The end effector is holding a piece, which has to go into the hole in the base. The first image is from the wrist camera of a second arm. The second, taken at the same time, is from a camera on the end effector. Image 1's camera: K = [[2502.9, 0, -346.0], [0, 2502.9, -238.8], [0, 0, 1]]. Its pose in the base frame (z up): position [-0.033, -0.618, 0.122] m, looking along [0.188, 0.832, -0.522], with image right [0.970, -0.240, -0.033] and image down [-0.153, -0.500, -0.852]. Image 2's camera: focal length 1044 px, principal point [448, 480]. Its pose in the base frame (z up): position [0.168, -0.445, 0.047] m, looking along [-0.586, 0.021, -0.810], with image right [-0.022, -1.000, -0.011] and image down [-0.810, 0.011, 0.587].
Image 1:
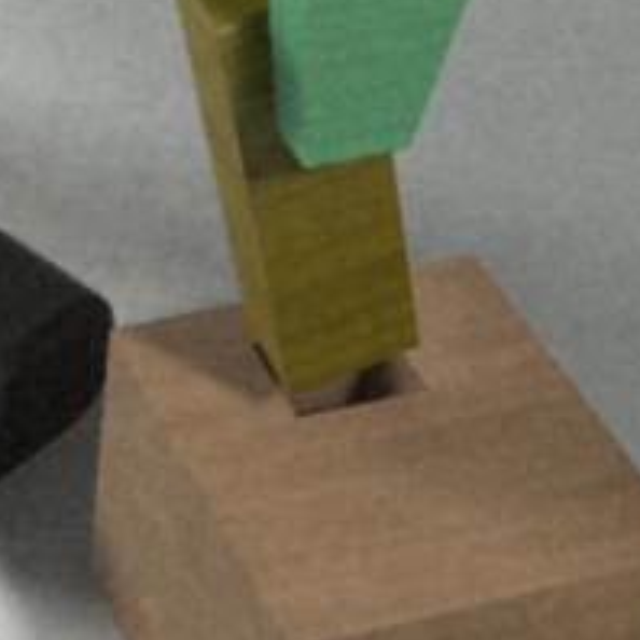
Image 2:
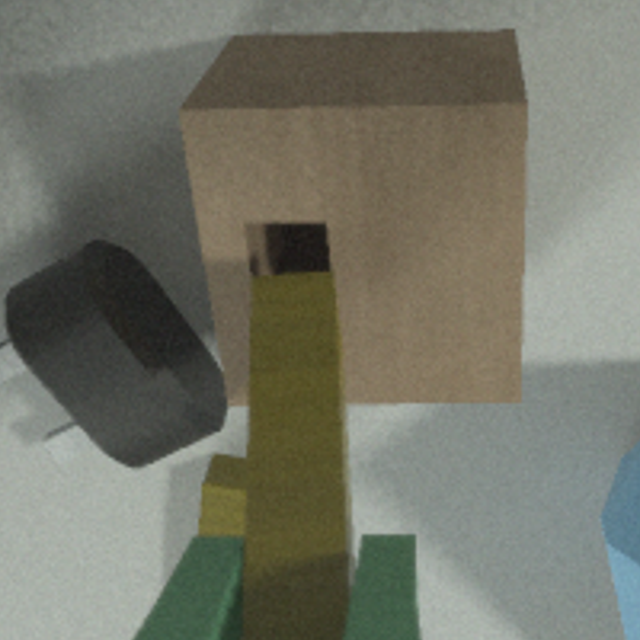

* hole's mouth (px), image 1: [338, 366]
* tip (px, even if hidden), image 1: [332, 335]
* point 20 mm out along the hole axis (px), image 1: [356, 246]
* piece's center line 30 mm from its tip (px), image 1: [305, 185]
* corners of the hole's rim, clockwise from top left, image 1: [250, 344], [378, 317], [428, 389], [297, 418]
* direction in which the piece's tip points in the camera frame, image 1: [0.28, 0.72, 0.64]
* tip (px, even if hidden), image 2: [299, 312]
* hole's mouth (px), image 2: [291, 274]
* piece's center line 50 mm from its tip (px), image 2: [303, 582]
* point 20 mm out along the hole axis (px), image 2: [272, 332]
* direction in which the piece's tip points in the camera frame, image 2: [-0.10, -0.78, 0.61]
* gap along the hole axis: 8.0 mm
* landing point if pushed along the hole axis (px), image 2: [305, 290]
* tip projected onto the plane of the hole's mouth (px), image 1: [325, 382]

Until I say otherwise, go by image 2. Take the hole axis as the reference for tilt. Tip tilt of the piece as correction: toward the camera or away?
As correction, the tip should be tilted 13° away from the camera.

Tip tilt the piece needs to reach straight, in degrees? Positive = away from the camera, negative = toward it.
+13°

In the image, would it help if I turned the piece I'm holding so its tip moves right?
Yes

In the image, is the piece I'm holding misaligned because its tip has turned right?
No

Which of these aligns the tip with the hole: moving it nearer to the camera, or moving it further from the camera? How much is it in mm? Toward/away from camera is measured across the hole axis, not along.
nearer, 2.0 mm

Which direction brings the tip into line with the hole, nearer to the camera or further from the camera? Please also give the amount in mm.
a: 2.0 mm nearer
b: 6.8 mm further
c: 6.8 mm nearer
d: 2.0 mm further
a

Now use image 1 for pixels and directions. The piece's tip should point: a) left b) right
a
